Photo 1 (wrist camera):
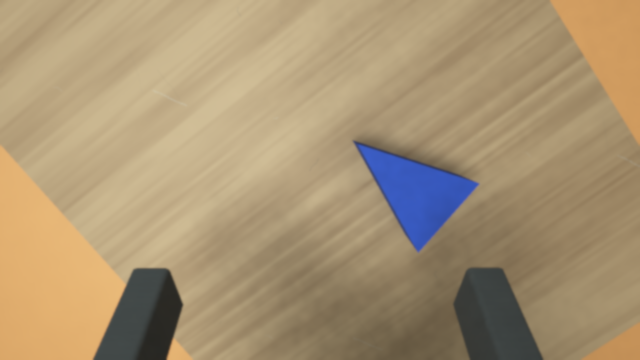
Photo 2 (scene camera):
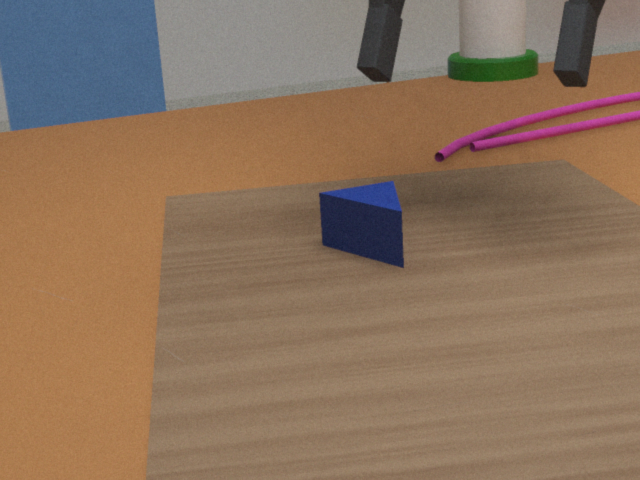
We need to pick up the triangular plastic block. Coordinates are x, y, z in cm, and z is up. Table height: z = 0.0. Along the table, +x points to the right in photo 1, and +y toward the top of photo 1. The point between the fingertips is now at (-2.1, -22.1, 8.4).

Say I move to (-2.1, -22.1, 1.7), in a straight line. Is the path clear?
No

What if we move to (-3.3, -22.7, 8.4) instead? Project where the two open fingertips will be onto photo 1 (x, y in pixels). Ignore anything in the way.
(142, 307) and (421, 307)

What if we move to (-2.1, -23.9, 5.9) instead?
(204, 304) and (432, 303)
